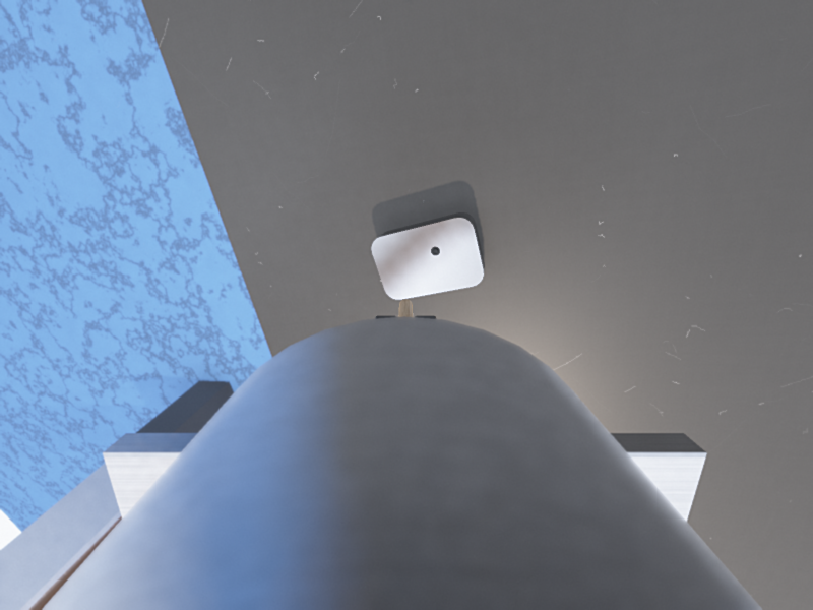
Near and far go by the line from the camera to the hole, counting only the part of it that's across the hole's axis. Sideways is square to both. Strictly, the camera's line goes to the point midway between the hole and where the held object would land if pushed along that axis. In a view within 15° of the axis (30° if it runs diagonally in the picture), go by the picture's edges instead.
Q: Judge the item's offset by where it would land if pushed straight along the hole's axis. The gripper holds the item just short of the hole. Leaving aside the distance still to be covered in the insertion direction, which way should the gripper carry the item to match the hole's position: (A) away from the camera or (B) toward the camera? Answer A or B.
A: A

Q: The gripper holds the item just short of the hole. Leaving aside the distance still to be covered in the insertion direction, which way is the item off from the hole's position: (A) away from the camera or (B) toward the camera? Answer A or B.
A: B

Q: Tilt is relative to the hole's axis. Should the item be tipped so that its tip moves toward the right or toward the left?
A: Its tip should move toward the right.

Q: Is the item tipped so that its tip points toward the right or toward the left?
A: Its tip points toward the left.

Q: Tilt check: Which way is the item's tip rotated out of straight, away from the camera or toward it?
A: The tip is rotated 14.8° away from the camera.
